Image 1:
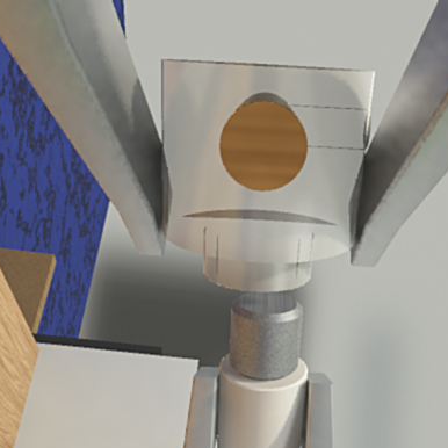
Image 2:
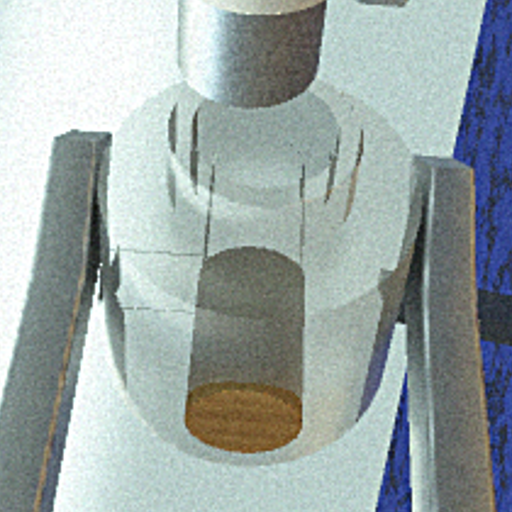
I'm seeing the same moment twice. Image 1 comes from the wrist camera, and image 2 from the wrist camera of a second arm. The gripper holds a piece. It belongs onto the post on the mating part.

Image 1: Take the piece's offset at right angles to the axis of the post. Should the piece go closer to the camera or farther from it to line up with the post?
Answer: Farther

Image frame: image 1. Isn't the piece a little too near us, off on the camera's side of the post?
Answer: Yes

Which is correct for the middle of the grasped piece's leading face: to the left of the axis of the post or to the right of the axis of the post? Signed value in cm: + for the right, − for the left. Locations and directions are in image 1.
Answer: -0.40

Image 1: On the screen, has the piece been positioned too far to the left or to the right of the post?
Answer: It has been positioned too far to the left.
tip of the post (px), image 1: (267, 301)
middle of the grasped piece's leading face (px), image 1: (256, 272)
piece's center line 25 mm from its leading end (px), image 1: (261, 193)
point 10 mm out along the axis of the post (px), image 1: (269, 273)
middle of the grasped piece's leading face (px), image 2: (266, 130)
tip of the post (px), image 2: (247, 65)
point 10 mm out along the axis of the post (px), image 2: (244, 107)
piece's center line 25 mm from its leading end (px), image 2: (257, 223)
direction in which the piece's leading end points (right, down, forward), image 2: [0.07, -0.75, -0.66]
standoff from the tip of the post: 1.13 cm
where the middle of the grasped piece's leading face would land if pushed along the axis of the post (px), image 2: (270, 83)
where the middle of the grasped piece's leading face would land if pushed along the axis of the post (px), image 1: (255, 305)

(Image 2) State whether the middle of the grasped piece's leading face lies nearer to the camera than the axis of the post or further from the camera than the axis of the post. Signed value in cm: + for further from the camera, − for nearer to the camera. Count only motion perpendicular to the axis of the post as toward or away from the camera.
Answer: -0.36

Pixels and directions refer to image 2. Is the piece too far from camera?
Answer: No
